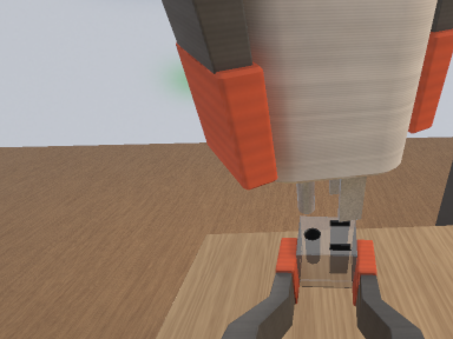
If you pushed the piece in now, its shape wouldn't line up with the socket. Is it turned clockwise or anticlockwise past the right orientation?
It's turned anticlockwise past it.

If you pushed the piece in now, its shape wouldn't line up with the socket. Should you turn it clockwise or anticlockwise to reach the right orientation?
Turn it clockwise.

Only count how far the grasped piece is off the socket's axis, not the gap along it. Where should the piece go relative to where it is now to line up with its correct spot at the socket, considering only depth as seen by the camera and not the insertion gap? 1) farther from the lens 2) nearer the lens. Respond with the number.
1

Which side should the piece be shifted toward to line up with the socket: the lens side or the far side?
the far side

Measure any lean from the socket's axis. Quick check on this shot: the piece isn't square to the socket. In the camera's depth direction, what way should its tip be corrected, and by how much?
Away from the camera, 4°

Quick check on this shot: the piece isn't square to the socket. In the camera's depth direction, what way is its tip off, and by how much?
Toward the camera, 4°

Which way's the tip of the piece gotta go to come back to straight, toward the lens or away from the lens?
Away
